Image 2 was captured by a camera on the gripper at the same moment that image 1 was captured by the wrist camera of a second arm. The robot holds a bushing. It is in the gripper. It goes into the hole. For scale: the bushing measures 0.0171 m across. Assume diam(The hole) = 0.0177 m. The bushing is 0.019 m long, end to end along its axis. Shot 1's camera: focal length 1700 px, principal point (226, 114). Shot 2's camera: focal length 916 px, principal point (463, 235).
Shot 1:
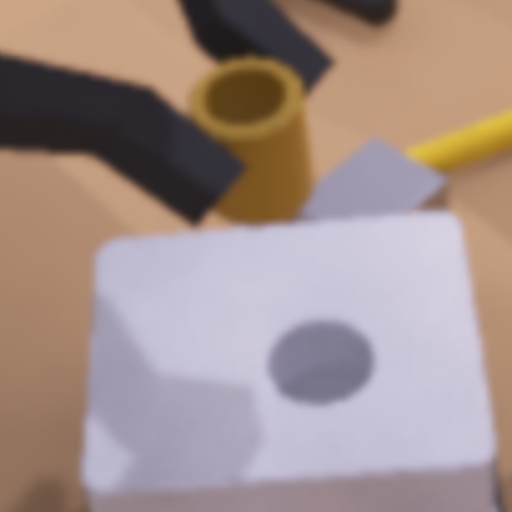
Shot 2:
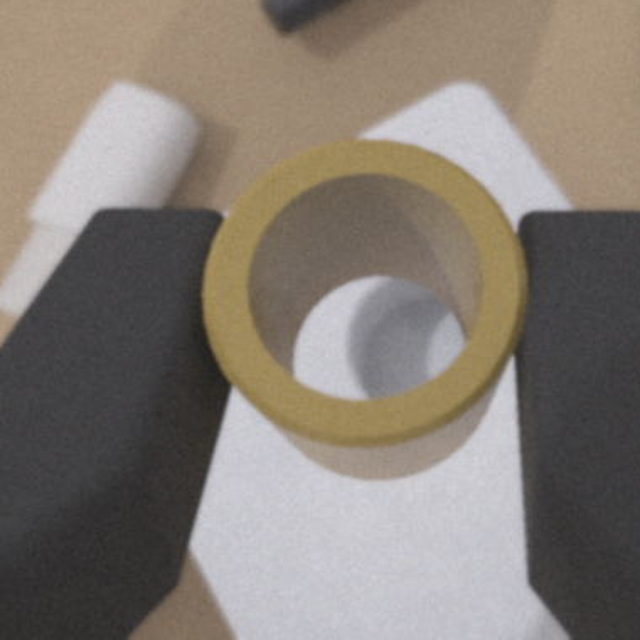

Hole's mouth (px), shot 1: (319, 361)
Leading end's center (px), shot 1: (259, 186)
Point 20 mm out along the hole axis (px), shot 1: (310, 278)
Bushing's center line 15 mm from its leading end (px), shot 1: (248, 116)
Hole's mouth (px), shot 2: (429, 342)
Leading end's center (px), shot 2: (380, 358)
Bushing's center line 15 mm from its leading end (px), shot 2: (370, 302)
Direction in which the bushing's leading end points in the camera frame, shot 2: [-0.05, 0.34, 0.94]
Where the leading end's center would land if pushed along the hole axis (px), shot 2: (406, 426)
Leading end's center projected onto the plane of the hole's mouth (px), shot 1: (279, 331)
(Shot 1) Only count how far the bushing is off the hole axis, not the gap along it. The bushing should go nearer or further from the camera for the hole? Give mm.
Nearer, 7.3 mm.
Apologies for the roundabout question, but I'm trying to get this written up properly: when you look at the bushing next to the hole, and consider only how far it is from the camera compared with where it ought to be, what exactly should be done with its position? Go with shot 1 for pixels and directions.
Move it closer to the camera
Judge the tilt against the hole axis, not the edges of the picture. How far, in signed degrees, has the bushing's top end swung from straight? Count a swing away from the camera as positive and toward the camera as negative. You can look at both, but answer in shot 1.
-2°
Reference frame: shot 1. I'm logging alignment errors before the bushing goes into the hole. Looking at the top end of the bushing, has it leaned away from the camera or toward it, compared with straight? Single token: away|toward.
toward
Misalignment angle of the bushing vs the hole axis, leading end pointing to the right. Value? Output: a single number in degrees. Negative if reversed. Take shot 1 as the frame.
1
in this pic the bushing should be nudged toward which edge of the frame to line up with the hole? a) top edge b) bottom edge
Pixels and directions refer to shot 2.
a
